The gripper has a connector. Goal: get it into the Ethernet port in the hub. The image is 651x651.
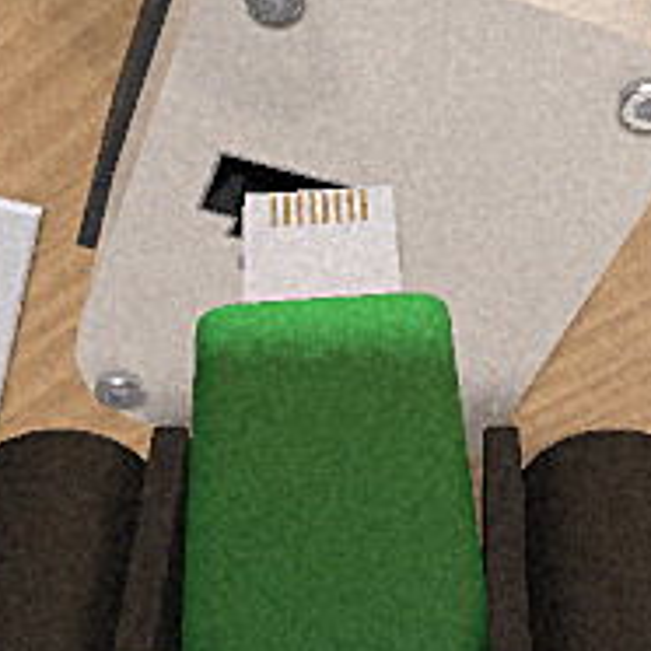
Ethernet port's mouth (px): [278, 198]
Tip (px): [320, 218]
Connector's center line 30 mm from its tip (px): [334, 540]
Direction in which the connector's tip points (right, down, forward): [-0.09, -0.63, 0.77]
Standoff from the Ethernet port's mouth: 7 mm
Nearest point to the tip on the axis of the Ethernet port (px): [271, 260]
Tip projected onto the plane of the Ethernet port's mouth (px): [324, 156]
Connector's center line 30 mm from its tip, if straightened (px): [295, 545]
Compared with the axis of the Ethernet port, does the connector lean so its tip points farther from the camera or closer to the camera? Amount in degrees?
Farther, 1 degree
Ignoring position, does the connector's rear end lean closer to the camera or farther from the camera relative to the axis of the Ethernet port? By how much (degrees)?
Closer, 1 degree
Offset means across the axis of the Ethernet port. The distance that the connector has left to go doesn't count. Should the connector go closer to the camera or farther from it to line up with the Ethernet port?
Farther
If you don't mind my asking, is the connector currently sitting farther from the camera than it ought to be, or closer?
closer
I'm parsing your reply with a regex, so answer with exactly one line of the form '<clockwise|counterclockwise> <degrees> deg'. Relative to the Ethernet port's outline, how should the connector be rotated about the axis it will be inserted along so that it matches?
clockwise 21 deg
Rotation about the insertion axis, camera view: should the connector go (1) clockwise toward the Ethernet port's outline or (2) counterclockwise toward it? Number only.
1
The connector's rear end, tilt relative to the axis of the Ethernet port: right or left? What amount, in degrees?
Right, 5 degrees
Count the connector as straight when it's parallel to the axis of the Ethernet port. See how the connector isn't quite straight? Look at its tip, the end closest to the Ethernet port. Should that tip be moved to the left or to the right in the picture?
Right
